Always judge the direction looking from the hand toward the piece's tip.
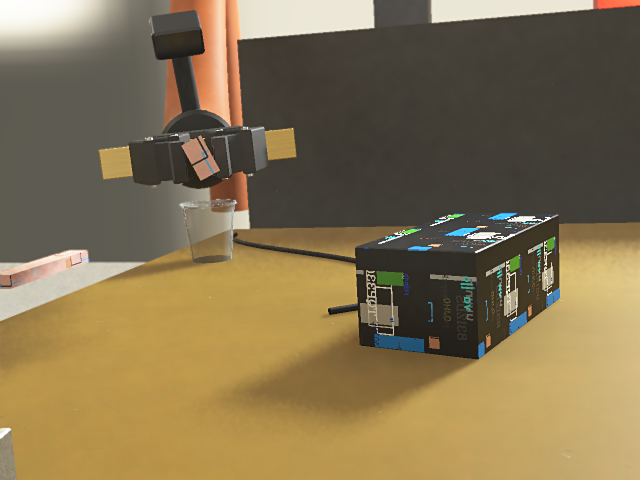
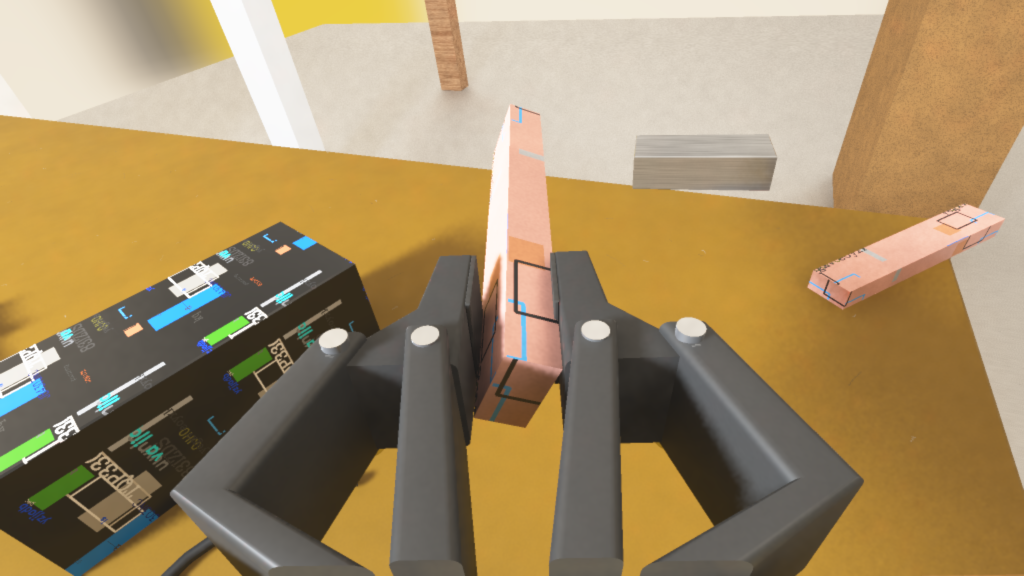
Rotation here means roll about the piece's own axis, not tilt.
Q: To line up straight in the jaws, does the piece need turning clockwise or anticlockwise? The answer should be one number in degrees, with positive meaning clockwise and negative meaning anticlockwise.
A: -22
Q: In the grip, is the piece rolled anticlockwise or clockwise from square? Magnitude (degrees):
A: 22° clockwise
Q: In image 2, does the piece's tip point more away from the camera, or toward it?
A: away
